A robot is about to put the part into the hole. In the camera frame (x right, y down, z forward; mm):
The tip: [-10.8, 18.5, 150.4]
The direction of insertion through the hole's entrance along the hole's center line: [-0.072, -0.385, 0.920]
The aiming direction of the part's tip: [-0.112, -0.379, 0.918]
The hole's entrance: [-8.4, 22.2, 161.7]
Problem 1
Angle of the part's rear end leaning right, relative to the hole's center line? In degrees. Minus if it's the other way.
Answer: +2
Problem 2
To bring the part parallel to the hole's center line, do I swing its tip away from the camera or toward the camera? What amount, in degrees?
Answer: 0°
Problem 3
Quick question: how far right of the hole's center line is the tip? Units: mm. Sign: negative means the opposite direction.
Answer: -3
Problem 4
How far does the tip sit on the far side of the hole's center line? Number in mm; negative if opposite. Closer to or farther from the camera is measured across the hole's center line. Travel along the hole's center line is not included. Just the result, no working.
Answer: -8
